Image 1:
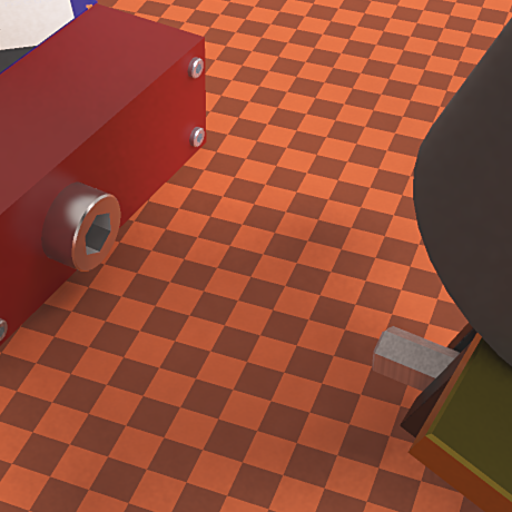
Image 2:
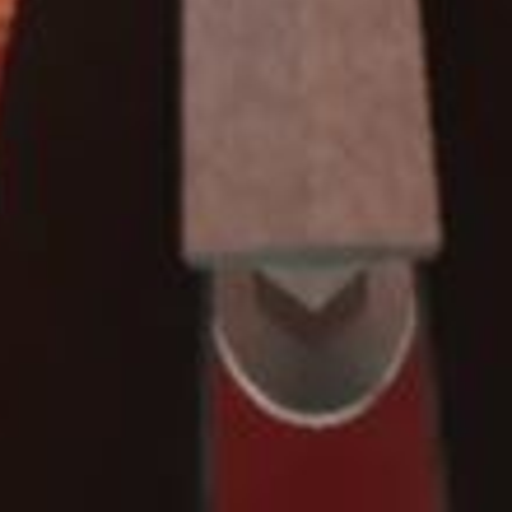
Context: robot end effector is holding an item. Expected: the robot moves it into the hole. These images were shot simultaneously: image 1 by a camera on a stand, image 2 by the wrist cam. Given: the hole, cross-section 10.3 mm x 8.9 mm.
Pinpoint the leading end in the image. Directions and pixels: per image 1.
(380, 347)
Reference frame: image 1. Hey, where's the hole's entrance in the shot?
(98, 233)
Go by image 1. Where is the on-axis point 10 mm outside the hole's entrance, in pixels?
(137, 249)
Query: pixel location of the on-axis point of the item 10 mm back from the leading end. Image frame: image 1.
(430, 367)
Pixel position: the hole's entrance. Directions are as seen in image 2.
(310, 262)
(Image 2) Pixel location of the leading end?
(308, 176)
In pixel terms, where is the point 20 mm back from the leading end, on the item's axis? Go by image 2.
(305, 116)
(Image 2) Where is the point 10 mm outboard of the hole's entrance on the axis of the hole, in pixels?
(310, 252)
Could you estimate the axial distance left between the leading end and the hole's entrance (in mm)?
65.2 mm
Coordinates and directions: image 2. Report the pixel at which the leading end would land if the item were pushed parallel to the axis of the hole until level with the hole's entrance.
(312, 273)
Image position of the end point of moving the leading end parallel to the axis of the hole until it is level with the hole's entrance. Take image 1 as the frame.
(97, 231)
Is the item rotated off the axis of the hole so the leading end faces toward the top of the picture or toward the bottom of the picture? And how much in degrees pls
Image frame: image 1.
0°
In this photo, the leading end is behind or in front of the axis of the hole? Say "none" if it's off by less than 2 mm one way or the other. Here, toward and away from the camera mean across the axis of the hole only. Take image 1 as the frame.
none
